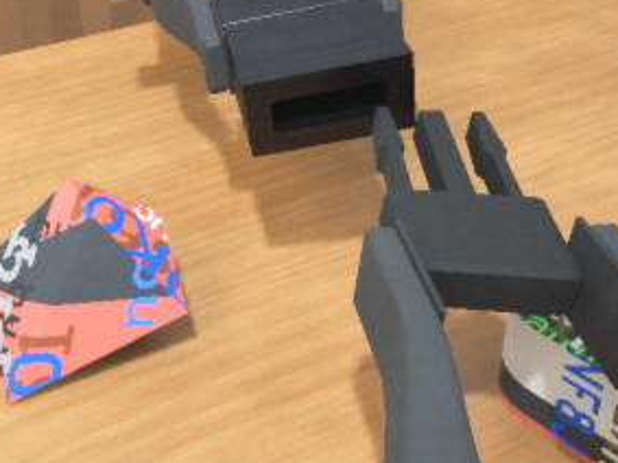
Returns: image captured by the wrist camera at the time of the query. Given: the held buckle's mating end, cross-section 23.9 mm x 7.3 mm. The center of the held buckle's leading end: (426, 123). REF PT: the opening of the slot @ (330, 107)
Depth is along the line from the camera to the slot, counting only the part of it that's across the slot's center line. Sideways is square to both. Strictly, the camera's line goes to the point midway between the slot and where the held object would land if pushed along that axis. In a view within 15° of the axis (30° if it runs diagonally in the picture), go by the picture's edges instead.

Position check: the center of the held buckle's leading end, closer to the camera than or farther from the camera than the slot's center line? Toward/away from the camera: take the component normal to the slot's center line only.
Farther
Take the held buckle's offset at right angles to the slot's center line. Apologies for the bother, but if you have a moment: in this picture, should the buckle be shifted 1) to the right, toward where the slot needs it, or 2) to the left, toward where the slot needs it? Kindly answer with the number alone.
2
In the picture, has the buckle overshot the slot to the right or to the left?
It has overshot to the right.
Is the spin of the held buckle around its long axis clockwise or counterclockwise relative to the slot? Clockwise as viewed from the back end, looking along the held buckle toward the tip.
Clockwise
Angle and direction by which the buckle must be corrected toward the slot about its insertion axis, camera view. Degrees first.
11.6° counterclockwise
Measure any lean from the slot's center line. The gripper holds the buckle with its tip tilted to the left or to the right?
The tip is tilted to the right.
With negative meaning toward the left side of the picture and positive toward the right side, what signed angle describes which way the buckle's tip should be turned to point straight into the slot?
-7.5°
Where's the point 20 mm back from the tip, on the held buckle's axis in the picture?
(450, 185)
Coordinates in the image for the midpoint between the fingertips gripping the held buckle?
(477, 257)
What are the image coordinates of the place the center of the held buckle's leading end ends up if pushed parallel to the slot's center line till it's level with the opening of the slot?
(419, 111)
